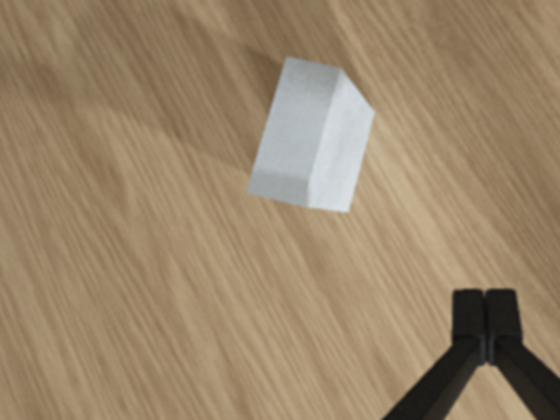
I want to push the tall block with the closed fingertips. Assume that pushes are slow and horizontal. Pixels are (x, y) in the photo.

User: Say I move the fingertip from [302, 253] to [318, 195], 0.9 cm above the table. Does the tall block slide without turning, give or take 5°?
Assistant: Yes.
